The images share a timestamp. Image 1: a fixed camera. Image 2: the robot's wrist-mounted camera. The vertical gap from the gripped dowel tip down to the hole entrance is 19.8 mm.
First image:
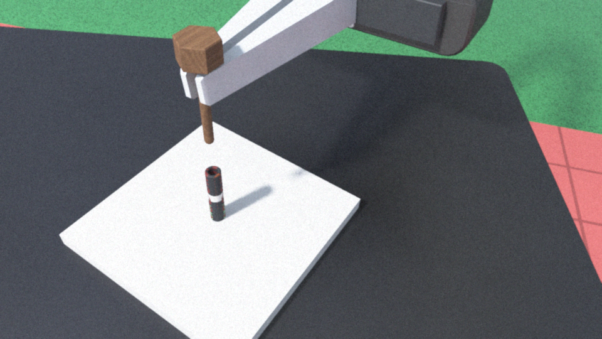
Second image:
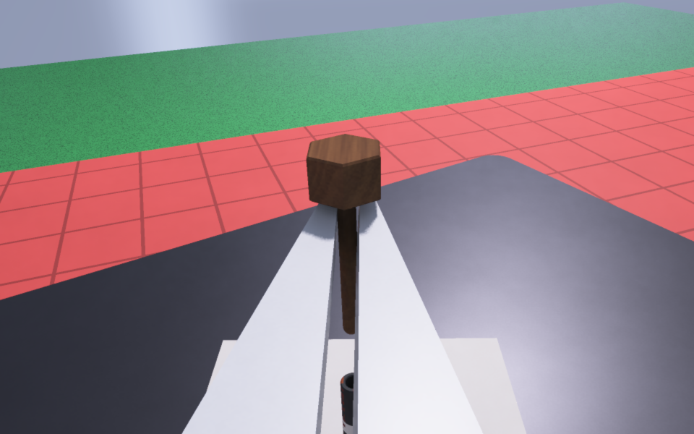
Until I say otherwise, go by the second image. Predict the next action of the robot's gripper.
It's lined up and straight, so push it straight in.
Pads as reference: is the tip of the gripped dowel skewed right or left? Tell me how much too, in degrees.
right, 4.6°
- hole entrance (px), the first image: (212, 171)
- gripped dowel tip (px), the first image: (209, 142)
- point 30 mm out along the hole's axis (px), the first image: (207, 126)
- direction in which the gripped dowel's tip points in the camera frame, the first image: [-0.06, 0.69, 0.72]
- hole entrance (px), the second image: (353, 381)
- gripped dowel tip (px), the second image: (351, 332)
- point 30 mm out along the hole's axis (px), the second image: (350, 304)
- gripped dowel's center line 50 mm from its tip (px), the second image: (345, 175)
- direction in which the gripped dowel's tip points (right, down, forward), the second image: [0.04, 0.87, 0.49]
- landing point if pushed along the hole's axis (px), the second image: (353, 381)
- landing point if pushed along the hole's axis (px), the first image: (212, 171)
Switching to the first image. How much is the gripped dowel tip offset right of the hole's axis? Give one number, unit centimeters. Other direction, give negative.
0.00
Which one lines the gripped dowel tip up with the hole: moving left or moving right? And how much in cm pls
0.00 cm
